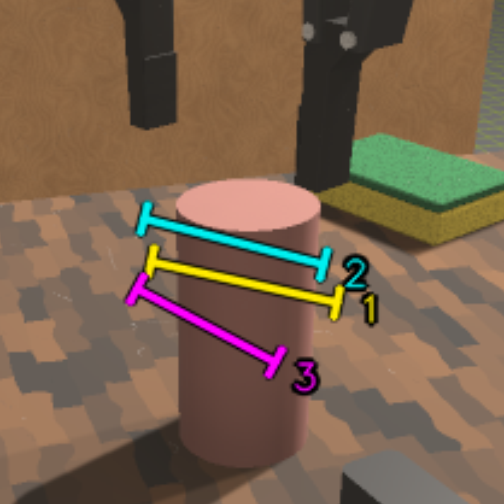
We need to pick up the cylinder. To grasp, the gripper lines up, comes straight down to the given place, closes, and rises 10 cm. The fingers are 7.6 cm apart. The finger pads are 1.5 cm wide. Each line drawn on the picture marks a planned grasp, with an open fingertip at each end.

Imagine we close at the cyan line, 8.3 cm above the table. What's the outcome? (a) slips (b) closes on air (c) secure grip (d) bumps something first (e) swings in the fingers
c
